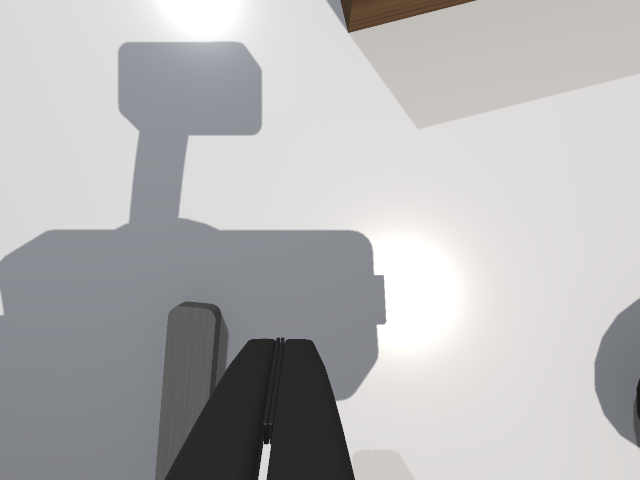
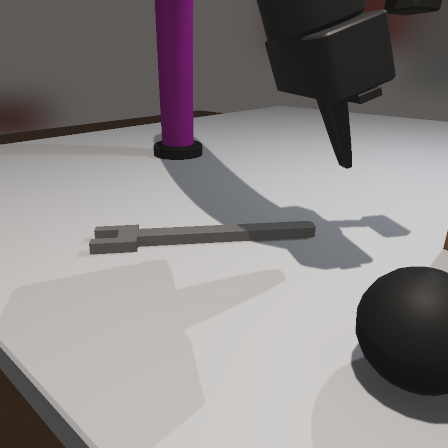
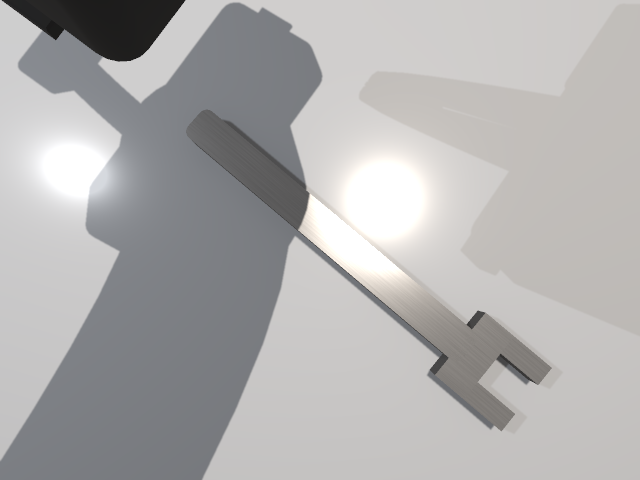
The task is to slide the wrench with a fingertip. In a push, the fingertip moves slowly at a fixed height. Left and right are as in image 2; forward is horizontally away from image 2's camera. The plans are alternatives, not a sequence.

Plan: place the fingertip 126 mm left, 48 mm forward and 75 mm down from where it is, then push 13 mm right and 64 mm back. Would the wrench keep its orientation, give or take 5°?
No

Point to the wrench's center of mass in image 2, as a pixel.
[197, 234]

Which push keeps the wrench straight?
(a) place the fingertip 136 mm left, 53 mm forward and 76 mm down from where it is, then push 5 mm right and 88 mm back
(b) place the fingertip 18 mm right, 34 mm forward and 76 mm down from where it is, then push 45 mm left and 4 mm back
(b)

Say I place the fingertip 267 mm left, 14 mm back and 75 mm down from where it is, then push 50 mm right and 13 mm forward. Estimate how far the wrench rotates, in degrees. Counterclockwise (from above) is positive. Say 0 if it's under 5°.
0

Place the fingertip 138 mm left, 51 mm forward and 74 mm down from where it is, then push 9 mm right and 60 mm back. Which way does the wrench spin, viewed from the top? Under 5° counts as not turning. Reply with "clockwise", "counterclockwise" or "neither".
counterclockwise

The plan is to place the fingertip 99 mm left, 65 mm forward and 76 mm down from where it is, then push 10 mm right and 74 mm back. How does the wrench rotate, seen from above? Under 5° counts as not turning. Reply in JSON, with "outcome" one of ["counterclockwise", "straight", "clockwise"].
{"outcome": "clockwise"}

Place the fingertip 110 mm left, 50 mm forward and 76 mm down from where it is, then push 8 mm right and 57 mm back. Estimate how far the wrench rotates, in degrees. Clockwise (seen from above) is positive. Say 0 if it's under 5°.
27

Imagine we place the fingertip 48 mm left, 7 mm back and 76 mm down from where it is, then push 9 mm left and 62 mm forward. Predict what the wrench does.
It slides, and turns counterclockwise by about 20° (seen from above).

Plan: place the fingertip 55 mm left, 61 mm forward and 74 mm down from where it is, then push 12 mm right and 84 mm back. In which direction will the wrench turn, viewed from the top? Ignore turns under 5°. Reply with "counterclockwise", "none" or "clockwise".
clockwise

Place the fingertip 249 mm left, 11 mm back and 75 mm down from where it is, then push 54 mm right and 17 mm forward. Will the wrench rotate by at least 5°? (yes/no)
no
